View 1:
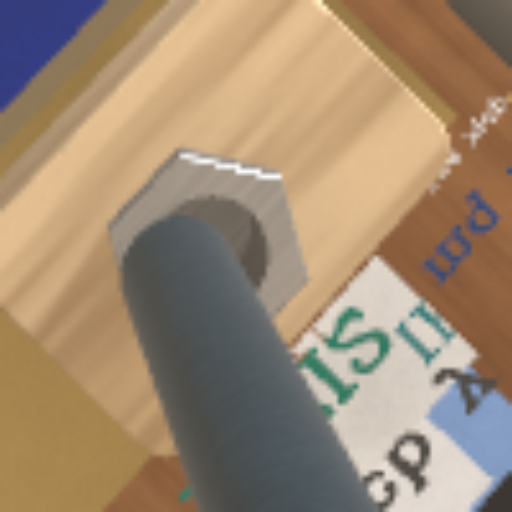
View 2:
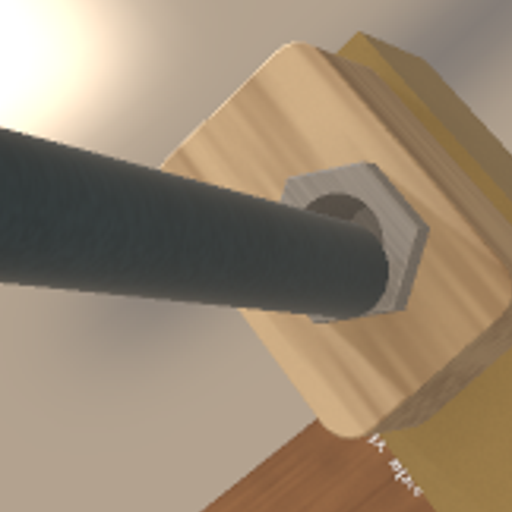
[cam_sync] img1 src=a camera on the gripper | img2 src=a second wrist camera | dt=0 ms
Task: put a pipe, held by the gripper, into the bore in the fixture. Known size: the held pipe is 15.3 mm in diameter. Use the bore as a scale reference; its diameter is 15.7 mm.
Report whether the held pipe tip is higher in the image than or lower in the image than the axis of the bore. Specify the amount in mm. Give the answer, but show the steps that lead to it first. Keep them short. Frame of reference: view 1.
Tip at (178, 275), bore at (209, 256)
Gap along the axis ≈ 1.8 mm
Pushed straight in, it lands at (177, 272)
Its miss has a component of 14.9 px down in the image
Scale that way ≈ 7.86 px/mm
Offset = 14.9 / 7.86 = 1.9 mm
=> 1.9 mm lower
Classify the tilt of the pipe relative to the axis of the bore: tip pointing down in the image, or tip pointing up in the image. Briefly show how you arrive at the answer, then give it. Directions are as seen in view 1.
Tip at (178, 275)
50 mm back along its center line: (228, 385)
If it were straight, that would be at (209, 369)
The difference has a component of 17.3 px down in the image
At about 9.45 px/mm, that's 17.3 / 9.45 = 1.8 mm
Its rear end leans asin(1.8 / 50) = 2° that way, so its tip points up in the image
=> up
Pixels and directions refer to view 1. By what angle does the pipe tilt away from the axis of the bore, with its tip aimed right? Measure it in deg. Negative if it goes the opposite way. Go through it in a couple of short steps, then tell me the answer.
Tip at (178, 275)
50 mm back along its center line: (228, 385)
If it were straight, that would be at (209, 369)
The difference has a component of 18.8 px right
At about 9.03 px/mm, that's 18.8 / 9.03 = 2.1 mm
Its rear end leans asin(2.1 / 50) = 2° that way, so its tip points left
=> -2
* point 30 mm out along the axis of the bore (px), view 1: (230, 306)
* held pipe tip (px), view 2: (342, 269)
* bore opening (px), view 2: (337, 241)
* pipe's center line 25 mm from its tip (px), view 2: (286, 258)
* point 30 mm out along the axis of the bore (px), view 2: (261, 233)
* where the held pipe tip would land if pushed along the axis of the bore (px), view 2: (346, 269)
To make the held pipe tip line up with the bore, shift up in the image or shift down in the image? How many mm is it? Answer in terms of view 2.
4.3 mm up
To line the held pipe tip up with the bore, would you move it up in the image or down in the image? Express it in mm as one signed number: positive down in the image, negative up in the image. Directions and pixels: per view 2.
-4.3
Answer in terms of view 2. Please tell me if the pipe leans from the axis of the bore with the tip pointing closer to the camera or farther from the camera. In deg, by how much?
2° farther
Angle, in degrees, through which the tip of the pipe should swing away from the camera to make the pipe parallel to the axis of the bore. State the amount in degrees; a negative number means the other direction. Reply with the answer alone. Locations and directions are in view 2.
-2
